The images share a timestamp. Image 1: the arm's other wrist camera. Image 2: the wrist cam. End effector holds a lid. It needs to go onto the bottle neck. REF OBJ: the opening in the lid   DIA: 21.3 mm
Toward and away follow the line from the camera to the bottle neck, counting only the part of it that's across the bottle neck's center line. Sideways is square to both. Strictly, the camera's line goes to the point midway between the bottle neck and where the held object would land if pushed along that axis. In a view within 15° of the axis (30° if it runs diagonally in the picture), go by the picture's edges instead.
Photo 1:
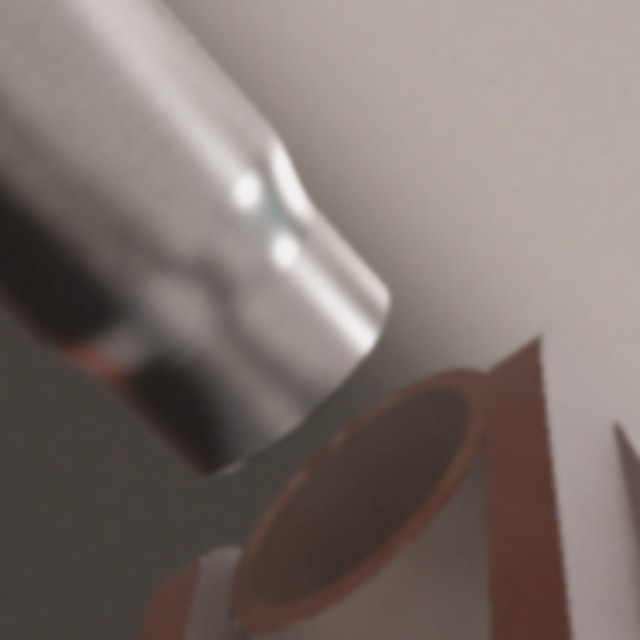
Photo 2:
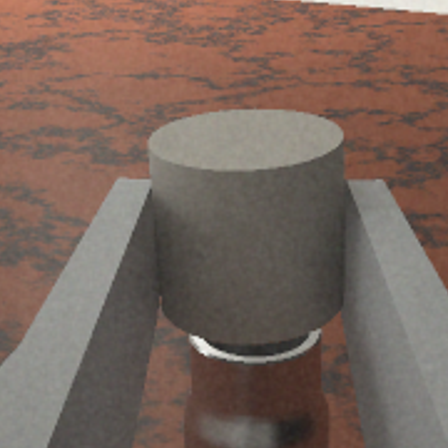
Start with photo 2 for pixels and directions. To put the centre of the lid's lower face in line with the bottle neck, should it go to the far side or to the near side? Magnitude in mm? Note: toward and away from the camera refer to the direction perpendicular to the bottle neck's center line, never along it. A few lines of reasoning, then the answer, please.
Photo 2: leading end at (252, 299), bottle neck at (255, 330)
Photo 1: leading end at (357, 493), bottle neck at (286, 378)
Let g be the gap along the axis, d the offset away from photo 2's camera, and s the offset to the right in photo 2
s ≈ -0.4 mm
In photo 2 it looks 4.5 mm out along the axis: 0.88 g + 0.48 d = 4.5
In photo 1 it looks 9.7 mm out along the axis: 0.94 g - 0.31 d - 0.12 s = 9.7
Solving: g = 8.3 mm, d = -5.9 mm
Final answer: far side, 5.9 mm

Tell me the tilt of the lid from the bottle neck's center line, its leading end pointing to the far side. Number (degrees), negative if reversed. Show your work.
If it were straight, the lid would be seen about 64° from end-on
It's seen about 62° from end-on
Its tail end leans 64 - 62 = 2° to the near side, so its leading end points to the far side
Final answer: +2

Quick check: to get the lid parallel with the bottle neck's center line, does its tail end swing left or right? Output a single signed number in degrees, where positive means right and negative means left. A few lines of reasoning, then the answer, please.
Leading end at (252, 299)
20 mm back along its center line: (246, 167)
If it were straight, that would be at (251, 165)
The difference has a component of 4.4 px left
At about 7.48 px/mm, that's 4.4 / 7.48 = 0.6 mm
Its tail end leans asin(0.6 / 20) = 2° that way, so its leading end points right
Final answer: +2

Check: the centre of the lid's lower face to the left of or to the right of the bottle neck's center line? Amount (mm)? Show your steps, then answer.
Leading end at (252, 299), bottle neck at (255, 330)
Gap along the axis ≈ 8.3 mm
Pushed straight on, it lands at (253, 349)
Its miss has a component of 2.5 px left
Scale that way ≈ 6.81 px/mm
Offset = 2.5 / 6.81 = 0.4 mm
Final answer: left, 0.4 mm
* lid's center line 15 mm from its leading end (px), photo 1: (486, 626)
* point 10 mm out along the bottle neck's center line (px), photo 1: (370, 468)
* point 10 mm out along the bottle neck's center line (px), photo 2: (255, 270)
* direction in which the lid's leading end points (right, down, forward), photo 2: [0.04, 0.98, 0.18]
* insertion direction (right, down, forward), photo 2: [0.01, 0.99, 0.15]
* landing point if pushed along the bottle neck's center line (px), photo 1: (285, 415)
